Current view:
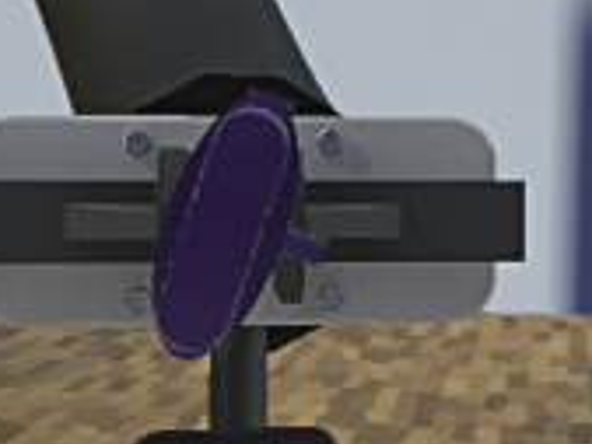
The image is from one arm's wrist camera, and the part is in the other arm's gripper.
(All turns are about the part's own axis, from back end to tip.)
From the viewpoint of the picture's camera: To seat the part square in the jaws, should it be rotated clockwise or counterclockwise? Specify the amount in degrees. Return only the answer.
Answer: Counterclockwise, 19°

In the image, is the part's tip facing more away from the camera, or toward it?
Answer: Toward

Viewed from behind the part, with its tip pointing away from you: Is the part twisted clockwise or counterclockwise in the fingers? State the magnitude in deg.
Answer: Counterclockwise, 19°

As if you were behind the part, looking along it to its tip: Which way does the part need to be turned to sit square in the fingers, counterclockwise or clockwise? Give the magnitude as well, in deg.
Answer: Clockwise, 19°

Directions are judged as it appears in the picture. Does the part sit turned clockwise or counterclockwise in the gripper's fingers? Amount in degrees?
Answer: Clockwise, 19°
